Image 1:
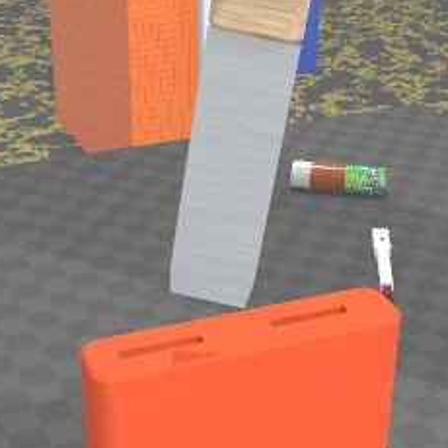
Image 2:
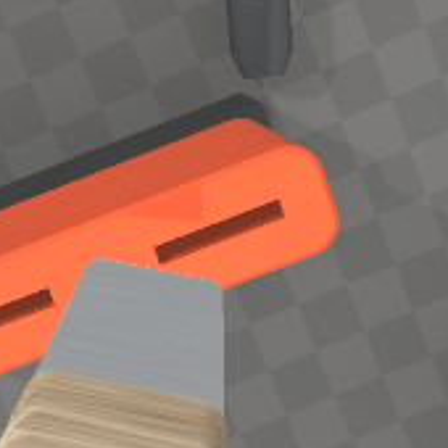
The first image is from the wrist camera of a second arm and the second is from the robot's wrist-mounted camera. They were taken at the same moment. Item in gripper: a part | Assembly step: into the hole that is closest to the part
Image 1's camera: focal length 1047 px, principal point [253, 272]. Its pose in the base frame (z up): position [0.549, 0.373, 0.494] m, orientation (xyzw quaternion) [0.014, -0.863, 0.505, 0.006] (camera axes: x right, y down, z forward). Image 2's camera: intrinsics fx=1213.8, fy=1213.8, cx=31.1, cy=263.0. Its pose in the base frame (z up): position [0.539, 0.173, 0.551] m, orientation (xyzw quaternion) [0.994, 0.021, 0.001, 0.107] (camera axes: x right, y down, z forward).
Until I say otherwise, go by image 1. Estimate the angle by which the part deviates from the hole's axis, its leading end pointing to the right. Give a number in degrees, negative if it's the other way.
-9
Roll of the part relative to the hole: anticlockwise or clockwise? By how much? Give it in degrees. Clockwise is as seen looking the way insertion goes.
31° clockwise
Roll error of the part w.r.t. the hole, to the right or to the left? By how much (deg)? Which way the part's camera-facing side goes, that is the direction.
31° left
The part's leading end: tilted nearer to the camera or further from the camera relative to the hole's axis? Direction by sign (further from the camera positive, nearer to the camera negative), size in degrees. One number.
0
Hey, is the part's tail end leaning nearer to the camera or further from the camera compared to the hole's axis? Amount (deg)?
0°
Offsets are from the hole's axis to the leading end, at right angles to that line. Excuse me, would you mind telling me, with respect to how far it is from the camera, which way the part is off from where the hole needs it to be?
Too far from the camera
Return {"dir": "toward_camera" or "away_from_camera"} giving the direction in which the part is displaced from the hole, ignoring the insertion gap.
{"dir": "away_from_camera"}
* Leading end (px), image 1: [207, 299]
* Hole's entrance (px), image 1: [161, 346]
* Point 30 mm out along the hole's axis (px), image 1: [159, 249]
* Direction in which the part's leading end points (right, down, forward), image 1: [-0.17, 0.86, 0.47]
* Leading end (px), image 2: [155, 272]
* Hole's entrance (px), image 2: [219, 232]
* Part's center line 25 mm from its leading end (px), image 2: [147, 309]
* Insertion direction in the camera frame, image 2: [0.00, -0.21, 0.98]
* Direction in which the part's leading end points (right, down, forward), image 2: [0.15, -0.22, 0.96]
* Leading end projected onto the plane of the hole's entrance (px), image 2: [149, 257]
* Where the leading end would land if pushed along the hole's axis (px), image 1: [207, 337]
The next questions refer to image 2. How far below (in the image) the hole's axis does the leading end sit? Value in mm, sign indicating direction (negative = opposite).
5
